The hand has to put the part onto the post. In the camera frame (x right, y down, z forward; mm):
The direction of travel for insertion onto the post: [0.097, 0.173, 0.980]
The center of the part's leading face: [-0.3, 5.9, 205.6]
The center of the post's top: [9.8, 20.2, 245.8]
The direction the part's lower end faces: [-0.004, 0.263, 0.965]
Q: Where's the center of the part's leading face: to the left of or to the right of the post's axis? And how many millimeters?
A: 6 mm left

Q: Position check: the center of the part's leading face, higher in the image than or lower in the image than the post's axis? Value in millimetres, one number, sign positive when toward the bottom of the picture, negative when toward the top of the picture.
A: -7

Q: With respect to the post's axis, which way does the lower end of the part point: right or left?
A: left

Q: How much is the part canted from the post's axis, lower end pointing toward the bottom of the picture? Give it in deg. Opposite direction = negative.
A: +5
